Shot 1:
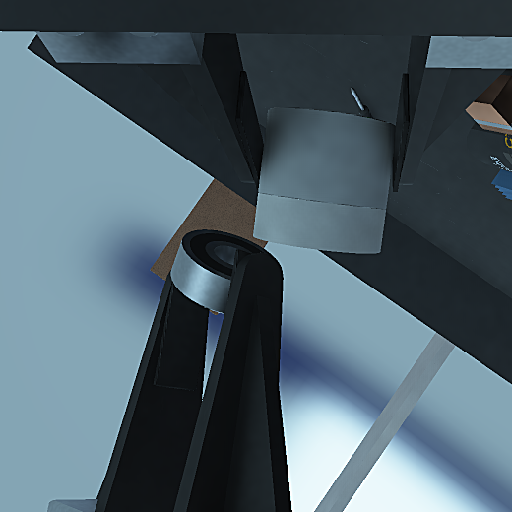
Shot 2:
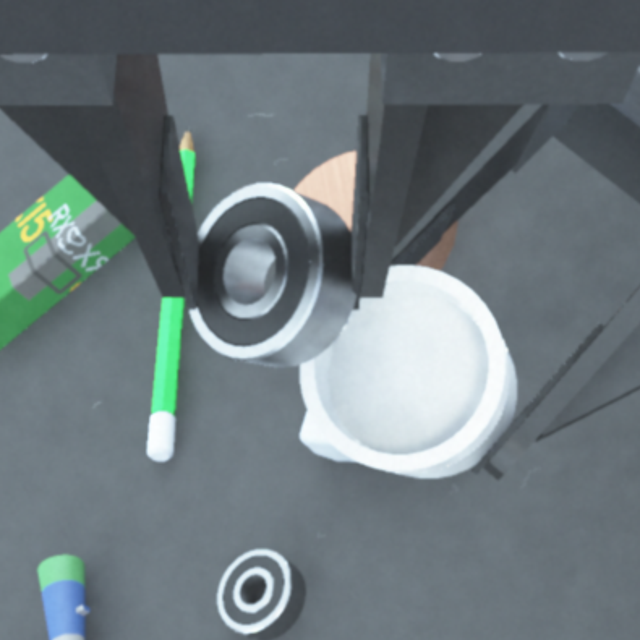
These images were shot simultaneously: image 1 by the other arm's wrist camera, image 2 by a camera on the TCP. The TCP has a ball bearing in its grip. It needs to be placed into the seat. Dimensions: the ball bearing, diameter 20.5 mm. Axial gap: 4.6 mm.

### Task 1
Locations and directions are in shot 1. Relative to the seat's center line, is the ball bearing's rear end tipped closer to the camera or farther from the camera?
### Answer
farther
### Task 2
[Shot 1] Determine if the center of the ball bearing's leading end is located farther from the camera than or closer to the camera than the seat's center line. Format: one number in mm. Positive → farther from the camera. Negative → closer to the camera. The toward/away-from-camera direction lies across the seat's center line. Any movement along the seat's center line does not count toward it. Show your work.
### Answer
Shot 1: leading end at [233, 255], seat at [317, 243]
Shot 2: leading end at [288, 282], seat at [399, 366]
Let g be the gap along the axis, d the offset away from shot 1's camera, and s the offset to the right in shot 1
s ≈ -15.8 mm
In shot 1 it looks 4.5 mm out along the axis: 1.0 g - 0.09 d - 0.01 s = 4.5
In shot 2 it looks 0.8 mm across the axis (down is positive): 0.99 d + 0.12 s = 0.8
Solving: g = 4.6 mm, d = 2.7 mm
=> 2.7
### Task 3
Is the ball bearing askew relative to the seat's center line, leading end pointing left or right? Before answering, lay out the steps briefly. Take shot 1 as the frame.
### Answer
Leading end at [233, 255]
10 mm back along its center line: [216, 298]
If it were straight, that would be at [227, 305]
The difference has a component of 12.5 px left
At about 5.09 px/mm, that's 12.5 / 5.09 = 2.5 mm
Its rear end leans asin(2.5 / 10) = 14° that way, so its leading end points right
=> right
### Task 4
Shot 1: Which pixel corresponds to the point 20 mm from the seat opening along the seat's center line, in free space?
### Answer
[304, 344]
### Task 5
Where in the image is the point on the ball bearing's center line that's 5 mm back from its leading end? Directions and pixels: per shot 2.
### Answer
[262, 275]
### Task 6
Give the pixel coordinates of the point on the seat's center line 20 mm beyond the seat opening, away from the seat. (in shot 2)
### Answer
[366, 338]
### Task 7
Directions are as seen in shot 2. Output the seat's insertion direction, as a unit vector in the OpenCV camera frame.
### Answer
[0.26, 0.13, 0.96]
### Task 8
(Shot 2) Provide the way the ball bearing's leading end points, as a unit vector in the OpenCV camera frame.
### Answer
[0.61, 0.10, 0.79]
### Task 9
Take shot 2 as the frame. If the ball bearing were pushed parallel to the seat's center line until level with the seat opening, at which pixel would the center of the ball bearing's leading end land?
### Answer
[299, 290]
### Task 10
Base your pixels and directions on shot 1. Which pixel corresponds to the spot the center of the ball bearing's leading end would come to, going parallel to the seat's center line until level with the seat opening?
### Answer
[236, 232]
